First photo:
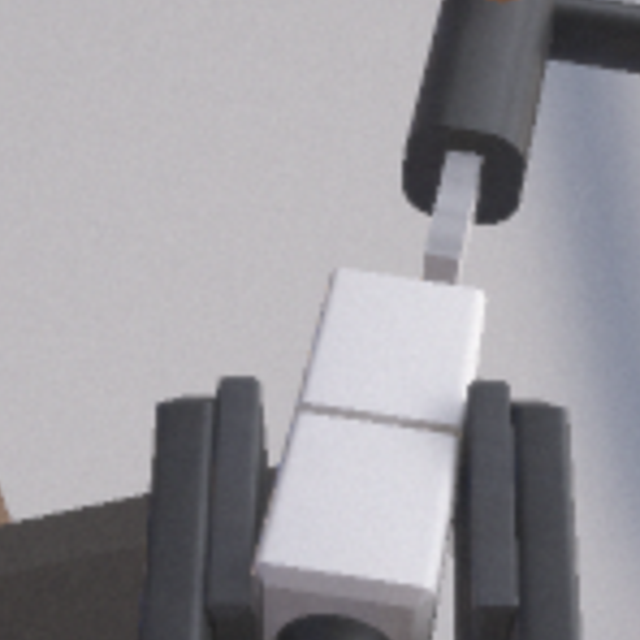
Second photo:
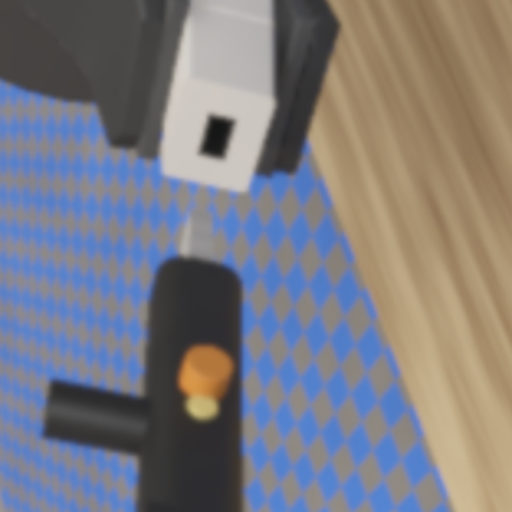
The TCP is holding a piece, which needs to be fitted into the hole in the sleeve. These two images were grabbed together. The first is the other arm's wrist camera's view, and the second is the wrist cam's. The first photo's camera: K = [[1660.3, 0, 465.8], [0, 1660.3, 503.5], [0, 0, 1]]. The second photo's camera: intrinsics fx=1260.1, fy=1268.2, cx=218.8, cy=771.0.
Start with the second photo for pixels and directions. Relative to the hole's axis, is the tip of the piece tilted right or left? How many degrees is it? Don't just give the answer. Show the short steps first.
Tip at (197, 227)
30 mm back along its center line: (190, 436)
If it were straight, that would be at (191, 452)
The difference has a component of 0.9 px left
At about 10.65 px/mm, that's 0.9 / 10.65 = 0.1 mm
Its back end leans asin(0.1 / 30) = 0° that way
Answer: 0°
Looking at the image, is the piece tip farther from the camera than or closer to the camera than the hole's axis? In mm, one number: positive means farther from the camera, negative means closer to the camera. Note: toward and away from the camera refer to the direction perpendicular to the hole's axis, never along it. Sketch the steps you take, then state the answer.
The second photo: tip at (197, 227), hole at (216, 137)
The first photo: tip at (439, 279), hole at (402, 347)
Let g be the gap along the axis, d the offset away from the second photo's camera, and s the offset to the right in the second photo
s ≈ -1.9 mm
In the second photo it looks 8.5 mm out along the axis: 0.6 g + 0.8 d + 0.01 s = 8.5
In the first photo it looks 5.2 mm out along the axis: 0.7 g - 0.71 d + 0.09 s = 5.2
Solving: g = 10.5 mm, d = 2.8 mm
Answer: 2.8
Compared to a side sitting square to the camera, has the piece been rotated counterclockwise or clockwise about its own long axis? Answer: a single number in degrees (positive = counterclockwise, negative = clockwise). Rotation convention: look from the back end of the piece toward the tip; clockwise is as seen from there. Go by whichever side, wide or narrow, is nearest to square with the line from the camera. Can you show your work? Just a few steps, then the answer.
Across its tip, its midline runs from (185, 225) to (208, 230)
Square to the camera, that would run from (185, 227) to (209, 228)
So it's rolled about 12° clockwise
Answer: -12
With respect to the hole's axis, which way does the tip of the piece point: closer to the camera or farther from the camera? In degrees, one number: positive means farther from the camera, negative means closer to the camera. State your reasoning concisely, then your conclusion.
If it were straight, the piece would be seen about 40° from end-on
It's seen about 36° from end-on
Its back end leans 40 - 36 = 4° closer to the camera, so its tip points farther from the camera
Answer: 4
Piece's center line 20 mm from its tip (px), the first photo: (480, 96)
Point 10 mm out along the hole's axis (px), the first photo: (424, 247)
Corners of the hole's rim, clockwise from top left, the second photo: (208, 112), (237, 119), (224, 161), (196, 154)
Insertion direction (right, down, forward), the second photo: [0.01, -0.90, 0.44]
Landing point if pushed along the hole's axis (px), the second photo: (198, 159)
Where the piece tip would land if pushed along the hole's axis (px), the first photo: (418, 383)
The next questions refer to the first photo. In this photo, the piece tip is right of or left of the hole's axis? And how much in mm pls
1.5 mm right
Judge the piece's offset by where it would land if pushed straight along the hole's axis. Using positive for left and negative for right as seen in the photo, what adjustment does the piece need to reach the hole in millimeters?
+1.5 mm
